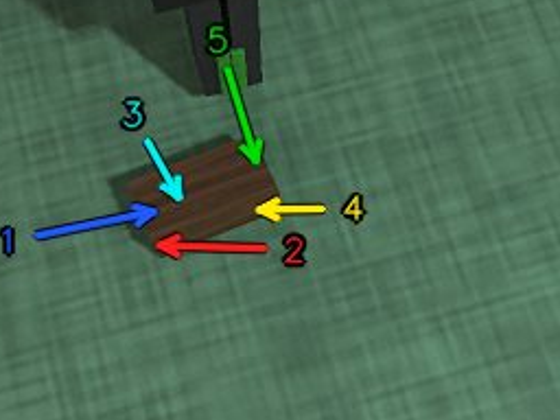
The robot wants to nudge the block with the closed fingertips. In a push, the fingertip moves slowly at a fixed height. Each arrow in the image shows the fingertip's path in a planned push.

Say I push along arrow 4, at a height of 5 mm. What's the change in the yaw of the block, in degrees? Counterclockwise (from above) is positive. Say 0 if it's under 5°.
0
